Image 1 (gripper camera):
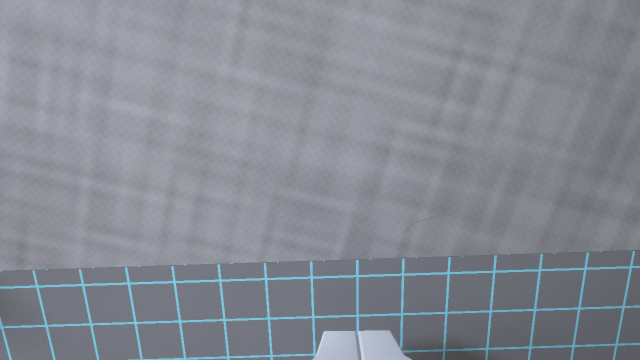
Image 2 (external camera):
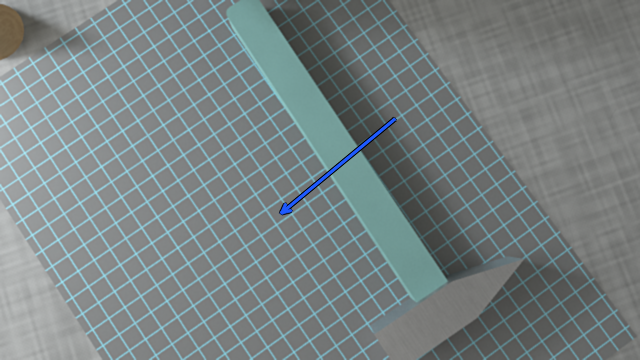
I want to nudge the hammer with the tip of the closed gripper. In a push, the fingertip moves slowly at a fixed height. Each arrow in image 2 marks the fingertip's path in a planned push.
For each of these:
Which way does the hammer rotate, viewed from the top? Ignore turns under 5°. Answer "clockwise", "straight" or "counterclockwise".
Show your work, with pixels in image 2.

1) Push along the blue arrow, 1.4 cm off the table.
Center of mass: (423, 289)
Path: (394, 119) to (281, 212)
Looking along the push, its line passes 9.2 cm right of the center of mass.
Pushing on the right turns it counterclockwise.
Answer: counterclockwise
